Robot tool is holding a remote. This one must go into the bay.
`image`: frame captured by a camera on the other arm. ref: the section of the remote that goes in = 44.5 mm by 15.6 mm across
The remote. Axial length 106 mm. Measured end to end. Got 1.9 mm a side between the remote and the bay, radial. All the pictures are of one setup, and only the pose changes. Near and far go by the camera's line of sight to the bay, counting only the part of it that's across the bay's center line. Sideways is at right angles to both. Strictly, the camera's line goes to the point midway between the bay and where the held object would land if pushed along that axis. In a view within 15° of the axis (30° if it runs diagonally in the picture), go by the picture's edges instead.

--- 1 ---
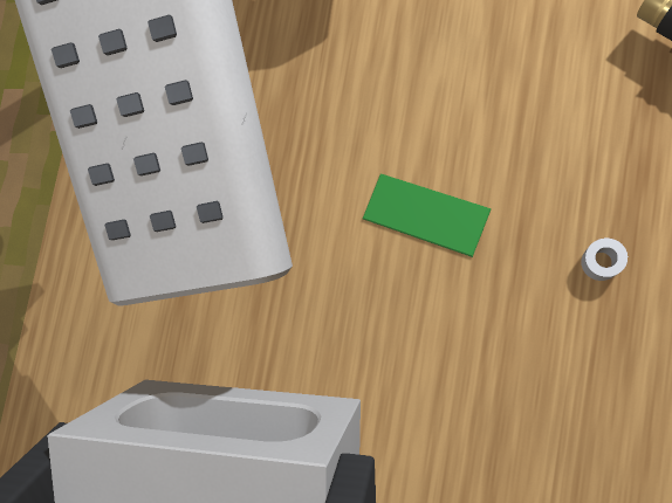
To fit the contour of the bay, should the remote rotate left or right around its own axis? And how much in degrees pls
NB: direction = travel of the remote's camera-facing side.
0°

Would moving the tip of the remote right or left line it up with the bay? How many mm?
3 mm right

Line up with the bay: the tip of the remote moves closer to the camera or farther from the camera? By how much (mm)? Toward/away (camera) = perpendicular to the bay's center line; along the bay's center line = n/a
3 mm closer

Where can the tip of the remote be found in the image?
(202, 288)

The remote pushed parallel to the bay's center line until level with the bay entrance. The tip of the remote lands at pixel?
(207, 410)

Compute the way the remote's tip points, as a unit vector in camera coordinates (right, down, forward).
[0.18, 0.96, 0.21]

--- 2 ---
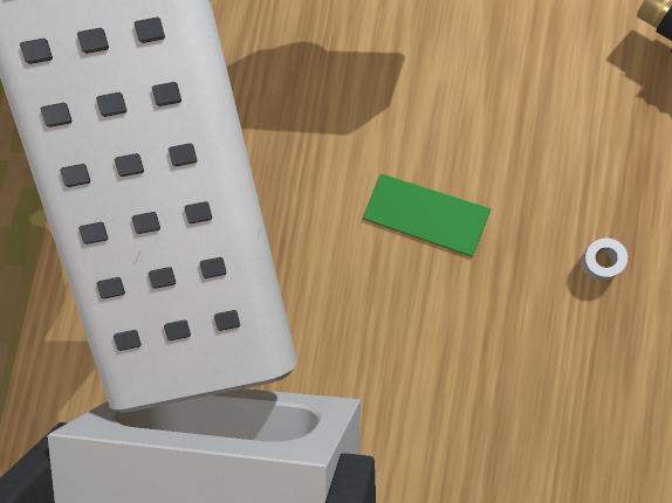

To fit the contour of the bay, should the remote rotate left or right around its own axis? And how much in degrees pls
13° left

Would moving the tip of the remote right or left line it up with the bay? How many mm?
2 mm right

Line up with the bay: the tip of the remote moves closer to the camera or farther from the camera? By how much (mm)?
2 mm closer

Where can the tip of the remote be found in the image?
(207, 387)

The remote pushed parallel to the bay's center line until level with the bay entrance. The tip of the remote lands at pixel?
(208, 412)

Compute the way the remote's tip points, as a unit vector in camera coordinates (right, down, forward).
[0.19, 0.96, 0.21]

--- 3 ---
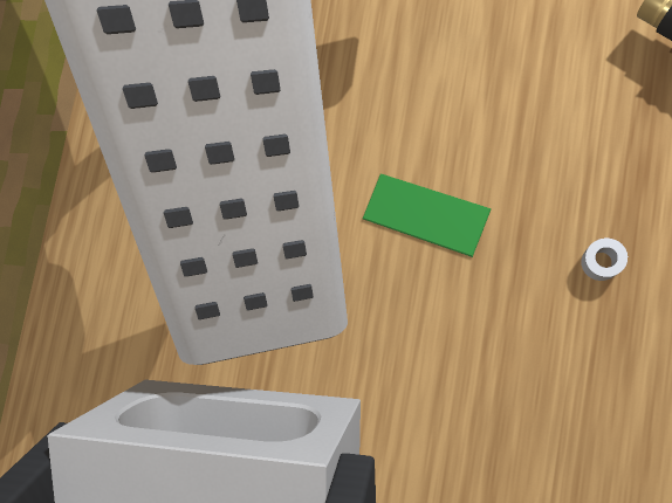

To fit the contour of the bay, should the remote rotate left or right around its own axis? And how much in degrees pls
24° left

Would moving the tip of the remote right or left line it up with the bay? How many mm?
12 mm left

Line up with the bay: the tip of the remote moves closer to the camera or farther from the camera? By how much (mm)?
13 mm closer

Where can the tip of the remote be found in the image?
(266, 336)

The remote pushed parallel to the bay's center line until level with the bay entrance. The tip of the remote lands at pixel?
(267, 390)

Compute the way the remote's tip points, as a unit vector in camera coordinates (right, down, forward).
[0.05, 0.82, 0.57]

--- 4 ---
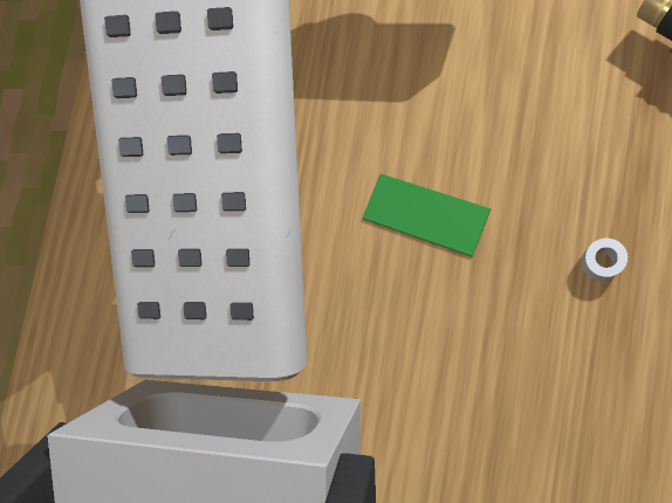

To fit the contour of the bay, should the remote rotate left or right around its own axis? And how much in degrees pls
2° left

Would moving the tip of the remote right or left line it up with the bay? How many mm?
0 mm

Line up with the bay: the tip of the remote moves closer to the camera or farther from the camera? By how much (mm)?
4 mm closer

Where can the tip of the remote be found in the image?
(217, 370)

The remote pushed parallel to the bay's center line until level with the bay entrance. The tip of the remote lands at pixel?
(218, 408)

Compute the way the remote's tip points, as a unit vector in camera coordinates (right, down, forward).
[0.02, 0.98, 0.19]

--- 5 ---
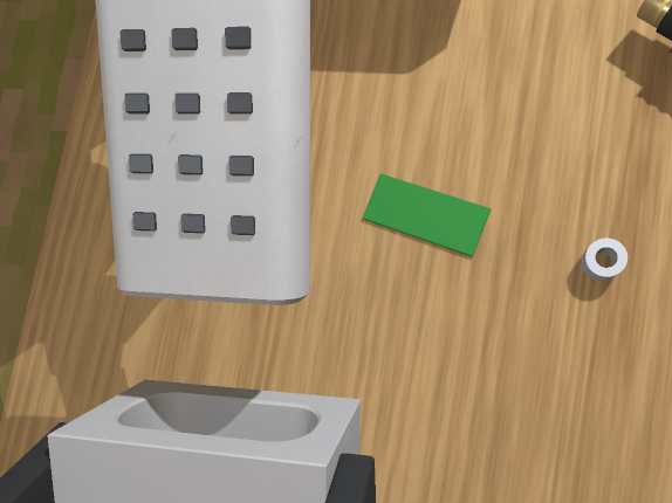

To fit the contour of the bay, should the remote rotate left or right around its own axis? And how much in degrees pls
0°

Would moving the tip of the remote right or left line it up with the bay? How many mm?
0 mm

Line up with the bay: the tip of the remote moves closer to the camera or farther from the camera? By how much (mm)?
0 mm

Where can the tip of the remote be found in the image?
(214, 295)

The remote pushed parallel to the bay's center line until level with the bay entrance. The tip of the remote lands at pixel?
(219, 414)

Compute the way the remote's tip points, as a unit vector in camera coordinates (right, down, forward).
[-0.03, 0.98, 0.19]

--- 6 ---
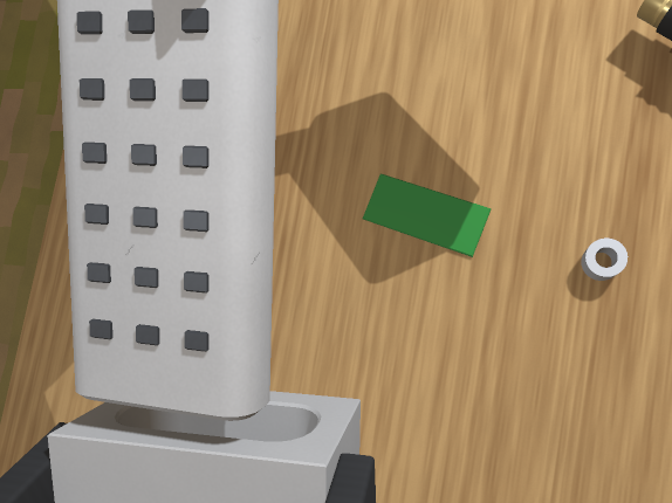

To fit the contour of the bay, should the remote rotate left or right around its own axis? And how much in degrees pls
3° right

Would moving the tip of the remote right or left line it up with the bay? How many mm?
10 mm right

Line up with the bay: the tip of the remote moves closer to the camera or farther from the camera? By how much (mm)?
4 mm farther

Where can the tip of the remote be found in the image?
(173, 399)

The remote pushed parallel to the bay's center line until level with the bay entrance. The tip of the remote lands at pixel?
(174, 427)

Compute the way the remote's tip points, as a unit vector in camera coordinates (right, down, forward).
[-0.06, 0.98, 0.17]

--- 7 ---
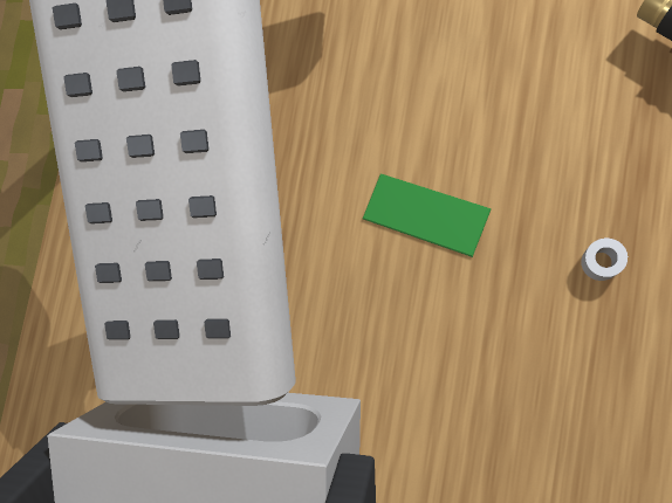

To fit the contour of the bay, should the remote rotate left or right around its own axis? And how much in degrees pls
0°

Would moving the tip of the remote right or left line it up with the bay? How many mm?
4 mm right

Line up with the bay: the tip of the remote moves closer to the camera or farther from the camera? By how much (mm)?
7 mm farther

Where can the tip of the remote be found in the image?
(198, 393)

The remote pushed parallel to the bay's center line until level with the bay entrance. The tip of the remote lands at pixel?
(199, 429)

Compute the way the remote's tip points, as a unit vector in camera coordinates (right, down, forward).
[0.06, 0.98, 0.18]

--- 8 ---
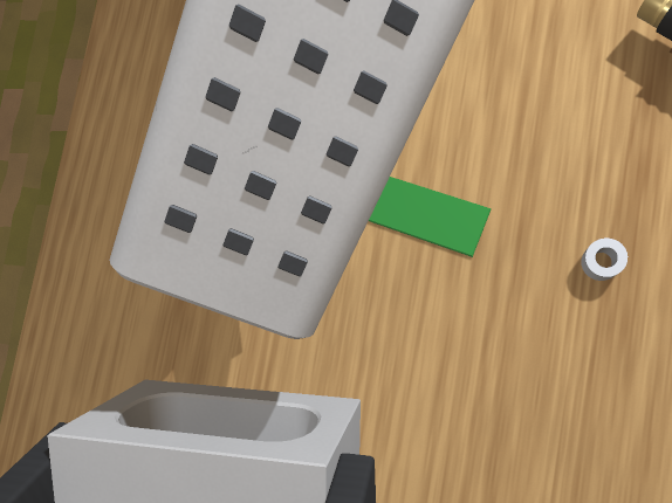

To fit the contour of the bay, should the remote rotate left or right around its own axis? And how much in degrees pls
18° left

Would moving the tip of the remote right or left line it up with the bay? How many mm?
1 mm left

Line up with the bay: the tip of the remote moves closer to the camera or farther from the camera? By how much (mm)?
8 mm farther

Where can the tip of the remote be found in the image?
(218, 298)

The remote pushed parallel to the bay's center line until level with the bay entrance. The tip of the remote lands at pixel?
(222, 427)

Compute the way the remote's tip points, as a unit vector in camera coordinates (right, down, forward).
[-0.44, 0.84, 0.33]
